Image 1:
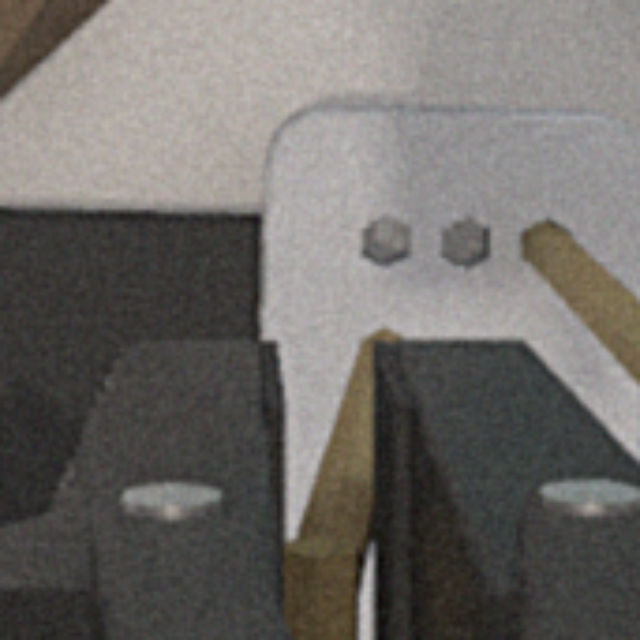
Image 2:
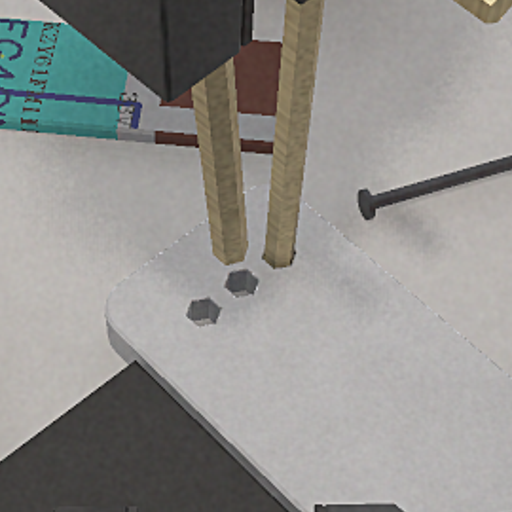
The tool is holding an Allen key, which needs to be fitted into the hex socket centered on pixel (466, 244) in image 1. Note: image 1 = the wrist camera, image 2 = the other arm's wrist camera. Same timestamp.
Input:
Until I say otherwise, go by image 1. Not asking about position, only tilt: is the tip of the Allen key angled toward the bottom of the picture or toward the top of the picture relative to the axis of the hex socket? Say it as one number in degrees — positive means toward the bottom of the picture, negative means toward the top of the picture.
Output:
-0.2

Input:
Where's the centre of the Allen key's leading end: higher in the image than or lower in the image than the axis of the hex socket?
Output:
Lower

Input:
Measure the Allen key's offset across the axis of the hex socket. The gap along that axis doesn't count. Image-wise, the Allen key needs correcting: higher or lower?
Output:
Higher

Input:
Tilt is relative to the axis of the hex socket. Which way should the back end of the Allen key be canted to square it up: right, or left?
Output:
It should be canted right.

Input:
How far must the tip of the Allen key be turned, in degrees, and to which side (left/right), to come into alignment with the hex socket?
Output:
6.8 degrees, left
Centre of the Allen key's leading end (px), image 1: [385, 352]
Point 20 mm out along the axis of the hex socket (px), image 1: [487, 272]
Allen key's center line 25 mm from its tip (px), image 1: [370, 406]
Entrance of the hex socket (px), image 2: [241, 282]
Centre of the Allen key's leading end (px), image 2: [230, 251]
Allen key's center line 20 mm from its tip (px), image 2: [222, 168]
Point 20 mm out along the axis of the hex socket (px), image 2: [246, 205]
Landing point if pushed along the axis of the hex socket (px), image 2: [226, 345]
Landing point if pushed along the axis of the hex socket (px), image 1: [368, 309]

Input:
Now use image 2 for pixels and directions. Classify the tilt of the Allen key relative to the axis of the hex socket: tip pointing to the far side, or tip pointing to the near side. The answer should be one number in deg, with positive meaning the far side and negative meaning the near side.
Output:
5.0

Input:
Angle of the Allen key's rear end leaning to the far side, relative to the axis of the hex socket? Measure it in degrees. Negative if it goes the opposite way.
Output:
-5.0
